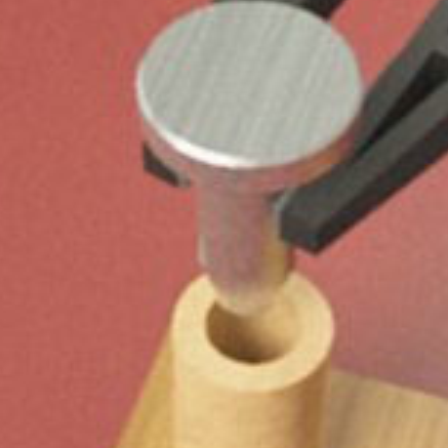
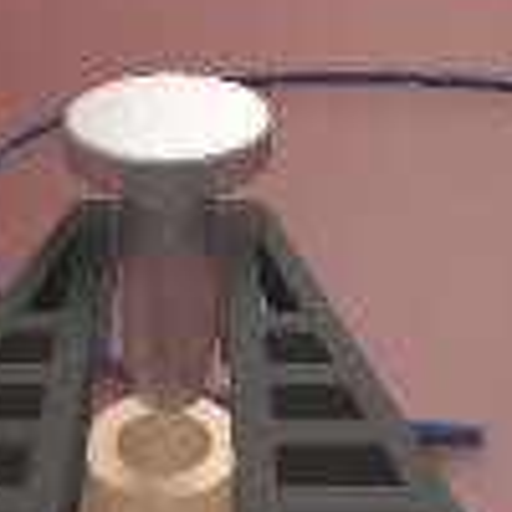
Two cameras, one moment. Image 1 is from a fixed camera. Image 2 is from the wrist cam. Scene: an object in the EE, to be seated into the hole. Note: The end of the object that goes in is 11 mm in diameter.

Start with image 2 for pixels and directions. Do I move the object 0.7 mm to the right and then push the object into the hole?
Not yet. That move goes the wrong way. Shift the object 0.7 mm to the left. Then slide it straight in.
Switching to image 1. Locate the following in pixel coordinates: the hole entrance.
(252, 325)
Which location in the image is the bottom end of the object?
(248, 287)
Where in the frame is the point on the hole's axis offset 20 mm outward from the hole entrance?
(256, 211)
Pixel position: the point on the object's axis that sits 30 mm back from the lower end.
(249, 108)
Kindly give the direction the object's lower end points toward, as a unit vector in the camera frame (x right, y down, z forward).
[0.00, 0.70, 0.71]
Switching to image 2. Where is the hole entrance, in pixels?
(163, 441)
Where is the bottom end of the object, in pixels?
(169, 393)
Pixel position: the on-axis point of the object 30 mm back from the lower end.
(168, 152)
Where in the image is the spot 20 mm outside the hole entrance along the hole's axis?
(162, 288)
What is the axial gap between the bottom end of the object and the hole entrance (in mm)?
6.4 mm
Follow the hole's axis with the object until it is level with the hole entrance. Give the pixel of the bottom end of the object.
(169, 441)
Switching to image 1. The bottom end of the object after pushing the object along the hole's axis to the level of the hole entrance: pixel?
(247, 322)
